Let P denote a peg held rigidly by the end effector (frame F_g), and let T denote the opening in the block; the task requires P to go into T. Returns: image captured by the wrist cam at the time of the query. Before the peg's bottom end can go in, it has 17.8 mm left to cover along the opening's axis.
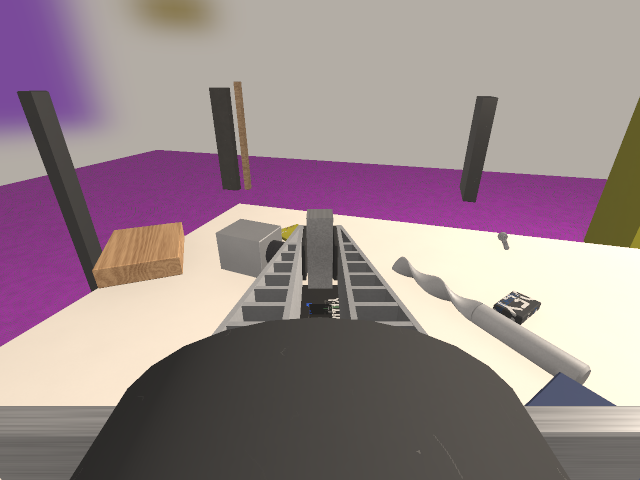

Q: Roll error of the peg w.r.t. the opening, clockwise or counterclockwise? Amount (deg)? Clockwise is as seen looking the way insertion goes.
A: 0°
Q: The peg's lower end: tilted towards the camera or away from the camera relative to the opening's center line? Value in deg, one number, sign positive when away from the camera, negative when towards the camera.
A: 0
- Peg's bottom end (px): (320, 281)
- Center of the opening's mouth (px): (320, 310)
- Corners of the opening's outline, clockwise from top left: (309, 303), (331, 303), (332, 318), (308, 318)
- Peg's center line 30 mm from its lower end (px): (319, 225)
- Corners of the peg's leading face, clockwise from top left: (308, 275), (331, 275), (332, 288), (308, 288)
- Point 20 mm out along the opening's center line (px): (320, 277)
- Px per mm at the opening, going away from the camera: 1.2
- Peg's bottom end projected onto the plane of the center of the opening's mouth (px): (320, 310)
